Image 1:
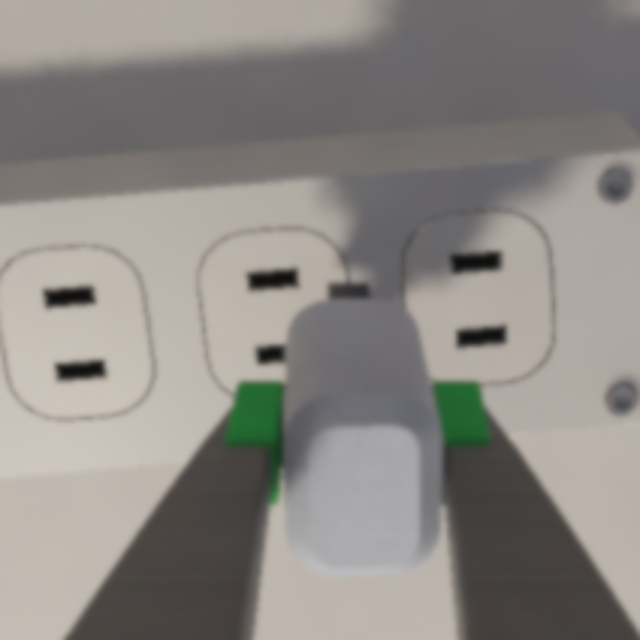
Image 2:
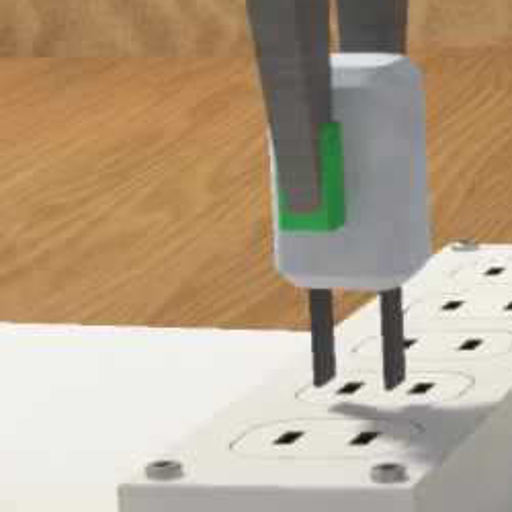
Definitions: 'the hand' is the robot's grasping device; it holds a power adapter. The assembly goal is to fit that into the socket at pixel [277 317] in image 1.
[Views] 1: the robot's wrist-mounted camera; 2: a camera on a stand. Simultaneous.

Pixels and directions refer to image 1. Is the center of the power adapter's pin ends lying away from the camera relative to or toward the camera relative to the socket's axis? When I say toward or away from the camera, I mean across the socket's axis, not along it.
toward
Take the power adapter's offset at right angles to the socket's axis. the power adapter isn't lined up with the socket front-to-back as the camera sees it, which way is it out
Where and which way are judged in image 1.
forward, toward the camera
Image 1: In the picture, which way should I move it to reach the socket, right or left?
left
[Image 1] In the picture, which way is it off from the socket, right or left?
right
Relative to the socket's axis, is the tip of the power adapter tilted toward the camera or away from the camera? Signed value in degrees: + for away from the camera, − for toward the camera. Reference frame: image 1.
+1
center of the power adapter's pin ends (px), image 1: [348, 324]
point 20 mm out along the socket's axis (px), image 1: [271, 369]
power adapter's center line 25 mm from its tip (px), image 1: [354, 390]
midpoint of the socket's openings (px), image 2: [385, 388]
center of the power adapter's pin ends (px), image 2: [360, 384]
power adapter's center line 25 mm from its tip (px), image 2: [353, 241]
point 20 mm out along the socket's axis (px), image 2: [379, 275]
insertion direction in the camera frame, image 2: [0.03, 0.99, 0.14]
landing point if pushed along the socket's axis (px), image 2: [361, 404]
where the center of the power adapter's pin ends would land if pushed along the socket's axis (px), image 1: [348, 316]
